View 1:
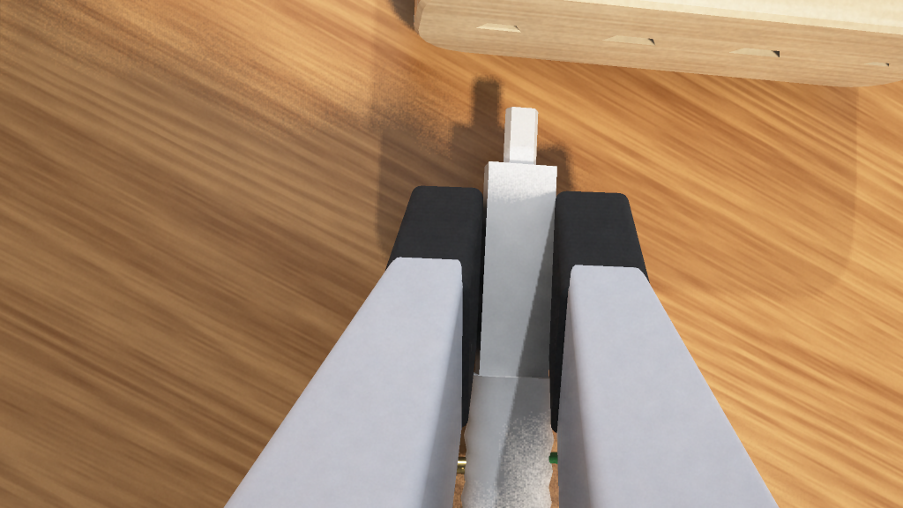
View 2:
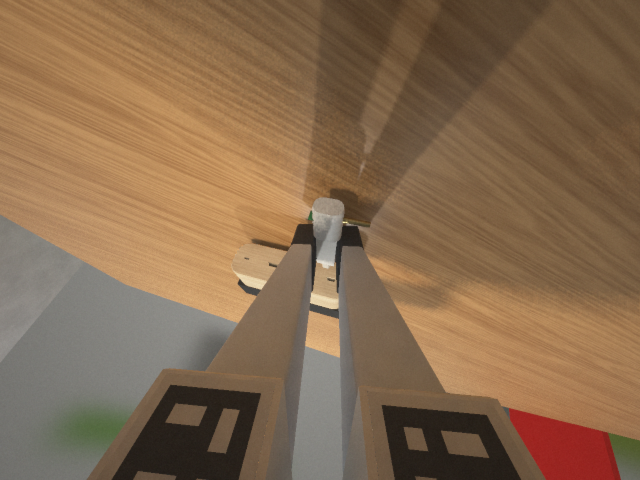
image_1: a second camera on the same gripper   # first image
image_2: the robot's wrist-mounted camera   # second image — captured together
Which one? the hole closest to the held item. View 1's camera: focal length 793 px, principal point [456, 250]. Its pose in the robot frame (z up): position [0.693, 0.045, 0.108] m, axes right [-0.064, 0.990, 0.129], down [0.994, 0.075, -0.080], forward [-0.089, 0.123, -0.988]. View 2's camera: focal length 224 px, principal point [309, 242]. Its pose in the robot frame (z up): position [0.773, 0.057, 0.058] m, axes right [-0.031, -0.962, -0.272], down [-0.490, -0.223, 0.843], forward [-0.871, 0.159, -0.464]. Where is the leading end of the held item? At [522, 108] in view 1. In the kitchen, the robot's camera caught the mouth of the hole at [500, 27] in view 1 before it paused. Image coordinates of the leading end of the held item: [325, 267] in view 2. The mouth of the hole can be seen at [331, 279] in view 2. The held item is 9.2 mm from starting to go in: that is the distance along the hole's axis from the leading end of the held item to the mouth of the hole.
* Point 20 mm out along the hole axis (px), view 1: [493, 188]
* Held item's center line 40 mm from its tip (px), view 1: [508, 432]
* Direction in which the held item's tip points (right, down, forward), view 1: [0.05, -0.99, 0.09]
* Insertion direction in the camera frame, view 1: [0.05, -0.99, 0.09]
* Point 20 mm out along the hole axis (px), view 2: [332, 264]
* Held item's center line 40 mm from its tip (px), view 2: [327, 223]
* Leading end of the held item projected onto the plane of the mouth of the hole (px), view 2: [325, 273]
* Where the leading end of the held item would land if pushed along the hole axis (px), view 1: [525, 37]
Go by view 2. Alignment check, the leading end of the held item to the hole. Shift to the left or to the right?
Right
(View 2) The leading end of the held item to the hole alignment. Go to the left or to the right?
Right
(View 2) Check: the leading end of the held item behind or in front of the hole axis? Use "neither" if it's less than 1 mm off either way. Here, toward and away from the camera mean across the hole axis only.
Behind
